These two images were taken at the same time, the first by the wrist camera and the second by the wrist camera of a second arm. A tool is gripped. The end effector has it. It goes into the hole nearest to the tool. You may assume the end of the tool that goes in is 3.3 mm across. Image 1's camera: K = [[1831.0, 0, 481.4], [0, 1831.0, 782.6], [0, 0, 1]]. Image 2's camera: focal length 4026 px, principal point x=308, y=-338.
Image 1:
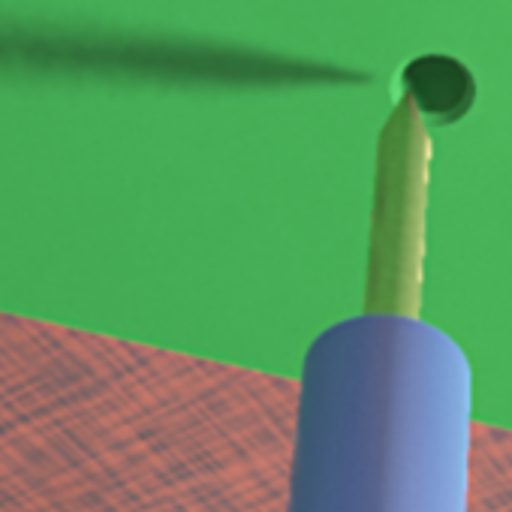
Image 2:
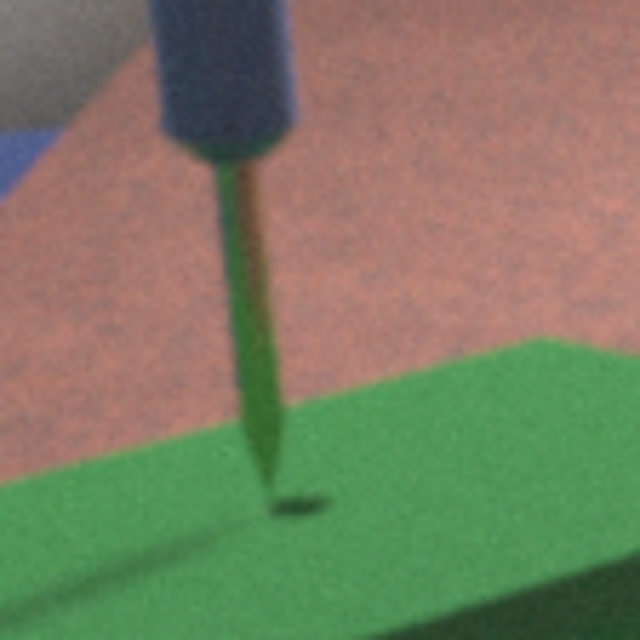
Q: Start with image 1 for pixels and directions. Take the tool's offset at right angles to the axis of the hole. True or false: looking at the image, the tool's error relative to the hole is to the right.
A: False
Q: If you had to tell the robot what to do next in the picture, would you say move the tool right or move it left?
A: I'd say move it right.
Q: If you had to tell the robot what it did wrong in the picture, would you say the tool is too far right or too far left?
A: I'd say it's too far left.
